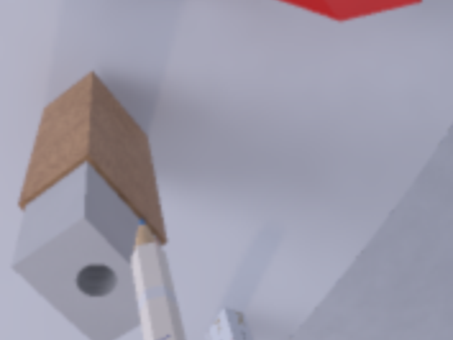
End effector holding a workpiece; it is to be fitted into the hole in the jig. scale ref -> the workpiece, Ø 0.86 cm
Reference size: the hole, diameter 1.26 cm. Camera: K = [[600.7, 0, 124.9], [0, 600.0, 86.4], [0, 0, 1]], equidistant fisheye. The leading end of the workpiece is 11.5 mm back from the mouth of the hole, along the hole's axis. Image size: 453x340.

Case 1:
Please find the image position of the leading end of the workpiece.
(141, 220)
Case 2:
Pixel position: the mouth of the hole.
(96, 280)
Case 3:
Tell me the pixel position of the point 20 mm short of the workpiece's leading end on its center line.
(150, 268)
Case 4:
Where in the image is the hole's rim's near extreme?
(95, 264)
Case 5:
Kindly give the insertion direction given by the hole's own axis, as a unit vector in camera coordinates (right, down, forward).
[-0.04, -0.30, 0.95]
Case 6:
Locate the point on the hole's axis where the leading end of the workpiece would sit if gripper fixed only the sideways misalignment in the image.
(96, 303)
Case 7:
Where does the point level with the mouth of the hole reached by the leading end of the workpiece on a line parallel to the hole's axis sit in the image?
(138, 199)
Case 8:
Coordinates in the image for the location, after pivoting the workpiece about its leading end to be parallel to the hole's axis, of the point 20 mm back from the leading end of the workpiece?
(146, 261)
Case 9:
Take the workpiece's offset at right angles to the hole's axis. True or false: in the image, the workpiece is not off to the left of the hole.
True
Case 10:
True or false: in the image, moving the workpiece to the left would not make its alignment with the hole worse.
True
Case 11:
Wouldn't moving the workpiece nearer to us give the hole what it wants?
No
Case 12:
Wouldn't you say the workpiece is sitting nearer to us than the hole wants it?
Yes
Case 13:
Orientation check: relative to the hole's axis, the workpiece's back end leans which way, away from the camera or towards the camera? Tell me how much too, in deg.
6 deg away
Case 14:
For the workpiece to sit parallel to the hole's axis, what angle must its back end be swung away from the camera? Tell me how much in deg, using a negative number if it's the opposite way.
-6
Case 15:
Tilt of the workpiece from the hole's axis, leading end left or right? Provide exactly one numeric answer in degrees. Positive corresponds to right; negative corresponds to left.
-3
